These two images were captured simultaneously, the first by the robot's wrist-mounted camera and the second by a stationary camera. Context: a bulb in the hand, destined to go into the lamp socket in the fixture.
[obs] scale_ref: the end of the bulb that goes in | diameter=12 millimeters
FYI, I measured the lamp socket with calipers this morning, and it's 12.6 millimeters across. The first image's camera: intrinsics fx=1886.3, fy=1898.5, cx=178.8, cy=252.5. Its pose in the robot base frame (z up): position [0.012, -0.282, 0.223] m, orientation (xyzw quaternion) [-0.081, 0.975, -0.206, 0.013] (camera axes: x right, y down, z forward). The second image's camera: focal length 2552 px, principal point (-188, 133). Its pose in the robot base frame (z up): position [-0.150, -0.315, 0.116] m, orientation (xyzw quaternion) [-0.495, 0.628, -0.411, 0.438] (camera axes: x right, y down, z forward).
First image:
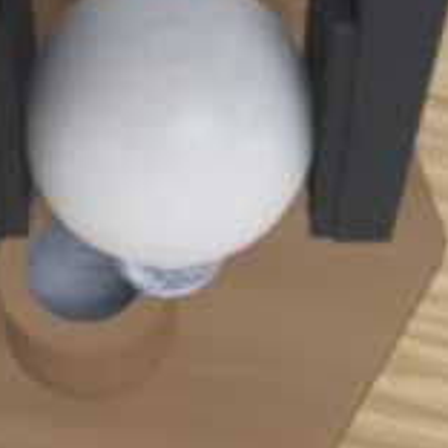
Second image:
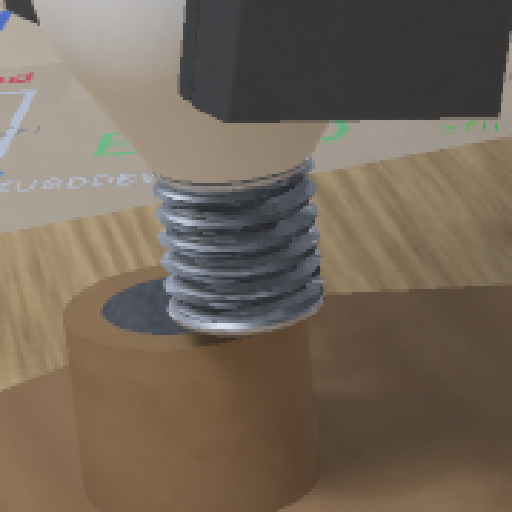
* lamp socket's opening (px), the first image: (85, 266)
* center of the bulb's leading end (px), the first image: (168, 245)
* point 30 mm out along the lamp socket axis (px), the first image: (72, 130)
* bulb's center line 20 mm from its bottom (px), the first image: (169, 157)
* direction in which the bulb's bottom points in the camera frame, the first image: [-0.01, 0.40, 0.91]
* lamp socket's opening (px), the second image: (182, 303)
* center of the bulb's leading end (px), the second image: (246, 308)
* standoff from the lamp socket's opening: 2 mm
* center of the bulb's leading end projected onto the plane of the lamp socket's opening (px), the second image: (248, 332)
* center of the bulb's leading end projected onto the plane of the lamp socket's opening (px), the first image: (168, 253)

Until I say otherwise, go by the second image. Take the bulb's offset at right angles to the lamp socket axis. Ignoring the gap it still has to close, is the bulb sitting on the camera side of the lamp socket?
Yes

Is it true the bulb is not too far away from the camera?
Yes

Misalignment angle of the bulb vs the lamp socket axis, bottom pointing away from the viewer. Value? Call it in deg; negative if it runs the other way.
0

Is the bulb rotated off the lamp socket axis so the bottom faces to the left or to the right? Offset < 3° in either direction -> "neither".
neither
